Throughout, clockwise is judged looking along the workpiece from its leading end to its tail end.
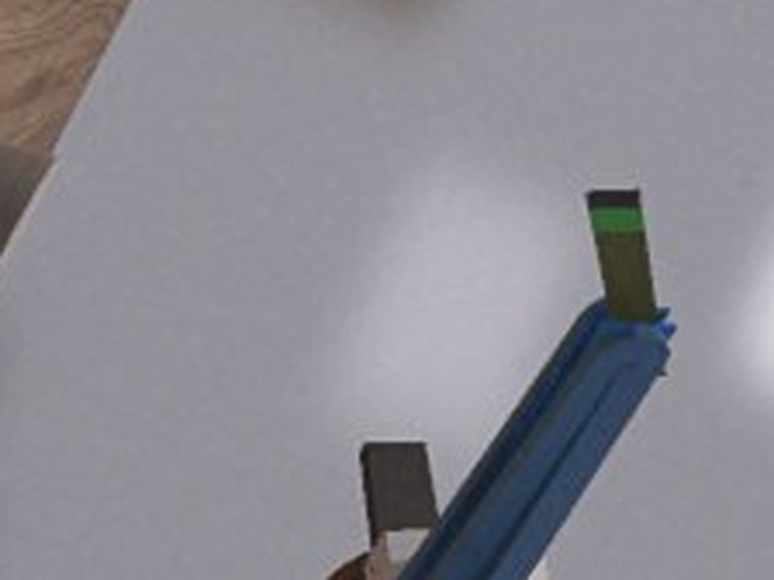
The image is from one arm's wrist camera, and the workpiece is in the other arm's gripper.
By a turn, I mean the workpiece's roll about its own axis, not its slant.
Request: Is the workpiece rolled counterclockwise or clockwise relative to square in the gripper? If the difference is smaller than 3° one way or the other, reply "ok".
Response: clockwise
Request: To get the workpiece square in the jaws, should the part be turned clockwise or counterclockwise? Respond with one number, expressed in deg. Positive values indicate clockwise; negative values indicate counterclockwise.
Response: -20
